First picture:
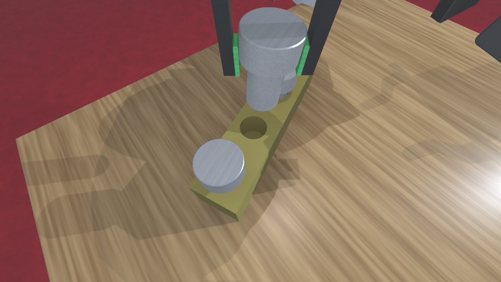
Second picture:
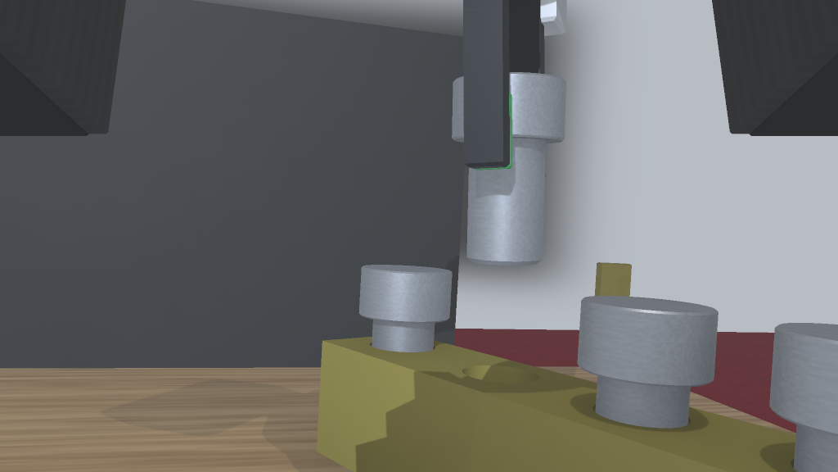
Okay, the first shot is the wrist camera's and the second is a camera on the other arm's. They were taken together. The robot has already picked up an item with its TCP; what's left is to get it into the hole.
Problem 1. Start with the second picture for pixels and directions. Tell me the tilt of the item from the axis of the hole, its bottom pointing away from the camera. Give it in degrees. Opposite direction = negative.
+3

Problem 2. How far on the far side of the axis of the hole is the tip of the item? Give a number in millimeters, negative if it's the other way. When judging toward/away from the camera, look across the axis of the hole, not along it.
-5.2

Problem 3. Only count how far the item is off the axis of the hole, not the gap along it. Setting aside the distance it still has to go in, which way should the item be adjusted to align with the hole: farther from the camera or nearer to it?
Farther
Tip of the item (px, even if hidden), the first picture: [262, 99]
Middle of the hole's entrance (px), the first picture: [253, 127]
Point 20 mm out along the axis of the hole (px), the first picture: [253, 111]
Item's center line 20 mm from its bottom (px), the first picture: [265, 75]
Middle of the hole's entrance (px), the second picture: [500, 373]
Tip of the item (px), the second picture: [504, 262]
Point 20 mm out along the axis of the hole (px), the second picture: [505, 301]
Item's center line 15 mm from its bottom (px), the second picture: [505, 205]
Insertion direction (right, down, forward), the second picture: [-0.06, 1.00, 0.02]
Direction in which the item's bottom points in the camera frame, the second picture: [-0.02, 1.00, 0.07]
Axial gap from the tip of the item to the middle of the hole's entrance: 30.9 mm
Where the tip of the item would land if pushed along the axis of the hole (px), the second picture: [497, 377]
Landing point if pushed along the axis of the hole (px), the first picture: [260, 126]

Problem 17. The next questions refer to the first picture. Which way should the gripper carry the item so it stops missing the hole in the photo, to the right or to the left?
It should carry it to the left.
